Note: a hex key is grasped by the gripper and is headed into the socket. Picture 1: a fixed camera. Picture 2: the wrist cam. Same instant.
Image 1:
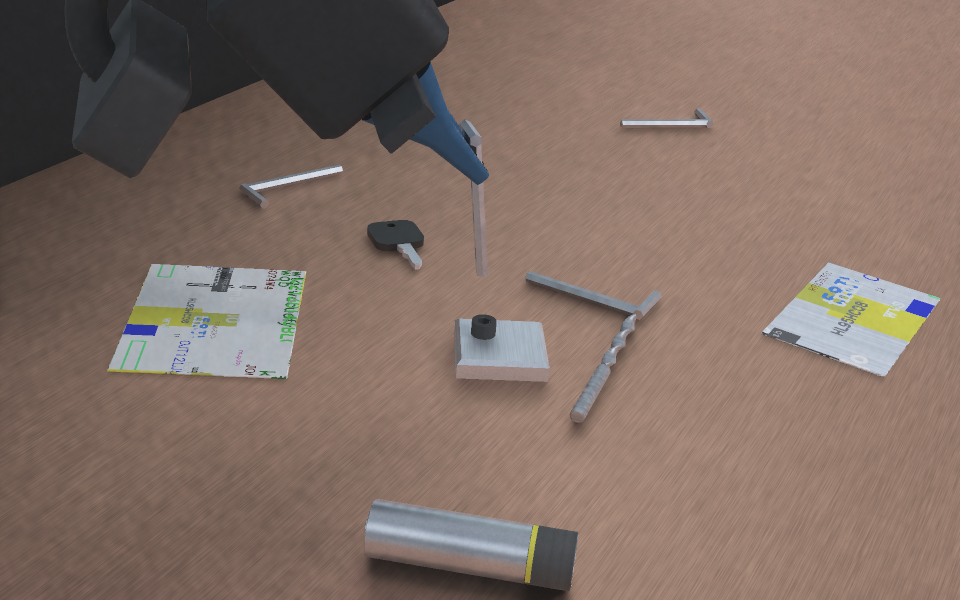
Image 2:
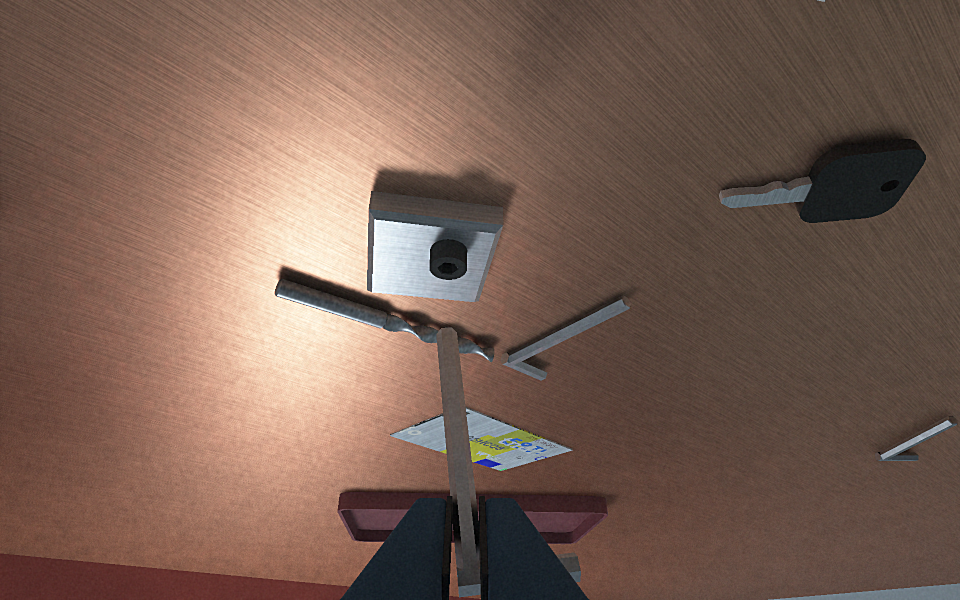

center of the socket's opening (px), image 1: (484,320)
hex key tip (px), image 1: (482,274)
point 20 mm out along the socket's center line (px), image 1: (488,276)
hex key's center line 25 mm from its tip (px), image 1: (478,214)
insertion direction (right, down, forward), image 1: [-0.07, 0.87, 0.49]
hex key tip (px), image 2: (446,332)
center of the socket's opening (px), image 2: (448,268)
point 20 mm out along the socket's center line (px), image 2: (445,333)
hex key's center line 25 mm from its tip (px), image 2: (456,426)
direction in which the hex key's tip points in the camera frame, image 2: [-0.12, -0.77, 0.63]
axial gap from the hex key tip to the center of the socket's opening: 21 mm
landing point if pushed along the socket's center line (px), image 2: (448,263)
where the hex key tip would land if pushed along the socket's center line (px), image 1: (478,320)
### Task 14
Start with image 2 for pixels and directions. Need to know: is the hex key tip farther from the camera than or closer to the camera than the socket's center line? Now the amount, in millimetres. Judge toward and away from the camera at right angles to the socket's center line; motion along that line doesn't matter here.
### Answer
2 mm closer
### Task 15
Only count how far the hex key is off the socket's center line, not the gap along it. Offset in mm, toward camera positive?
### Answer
2 mm
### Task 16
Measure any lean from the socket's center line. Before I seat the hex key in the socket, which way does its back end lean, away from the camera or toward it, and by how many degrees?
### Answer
Toward the camera, by 6 degrees.
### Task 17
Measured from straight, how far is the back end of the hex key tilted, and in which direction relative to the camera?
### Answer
6°, toward the camera
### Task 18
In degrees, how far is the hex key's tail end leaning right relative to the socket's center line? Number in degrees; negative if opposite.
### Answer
+6
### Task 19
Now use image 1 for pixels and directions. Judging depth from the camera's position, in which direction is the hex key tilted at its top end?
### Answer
Away from the camera's position
